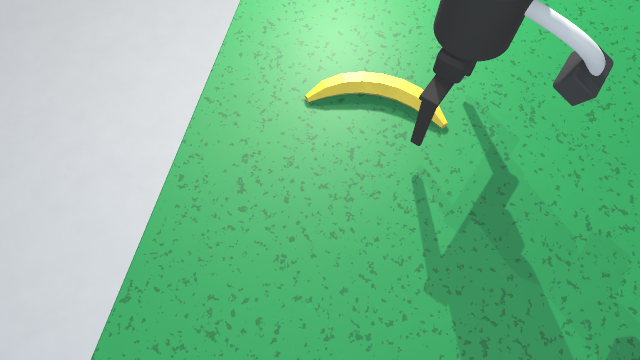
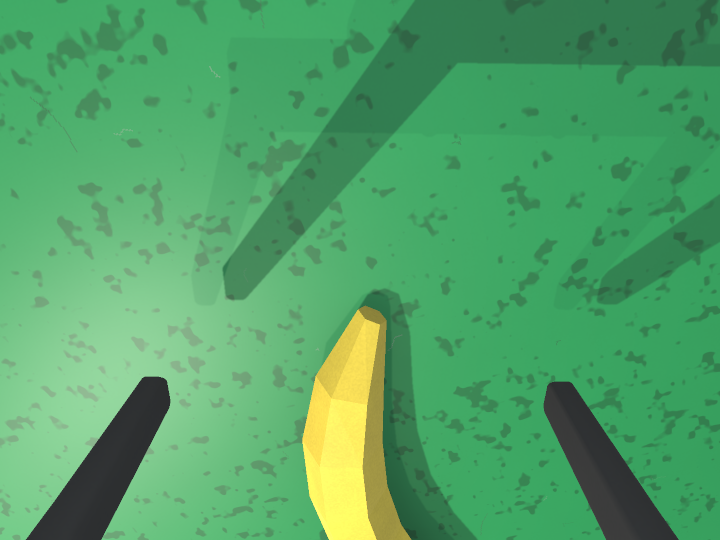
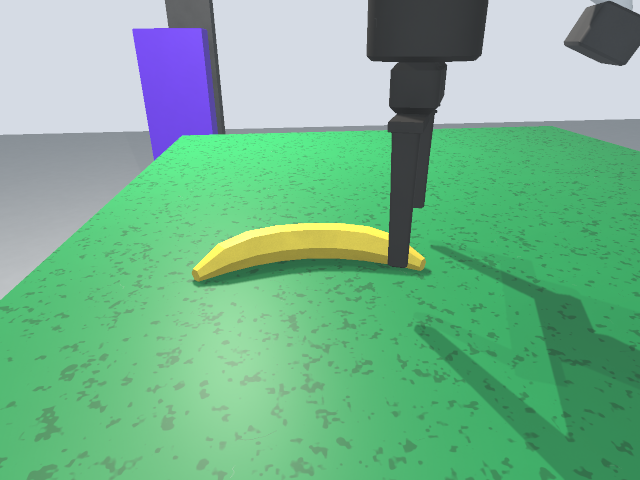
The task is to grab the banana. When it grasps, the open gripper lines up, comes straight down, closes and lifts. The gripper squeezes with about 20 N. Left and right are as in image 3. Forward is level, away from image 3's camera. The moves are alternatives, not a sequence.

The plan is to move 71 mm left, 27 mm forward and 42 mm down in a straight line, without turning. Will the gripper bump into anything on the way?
Yes

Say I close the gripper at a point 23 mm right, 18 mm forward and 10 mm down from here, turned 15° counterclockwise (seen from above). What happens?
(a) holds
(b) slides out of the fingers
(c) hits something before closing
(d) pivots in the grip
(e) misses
e

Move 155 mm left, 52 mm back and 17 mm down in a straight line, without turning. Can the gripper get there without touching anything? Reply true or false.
false
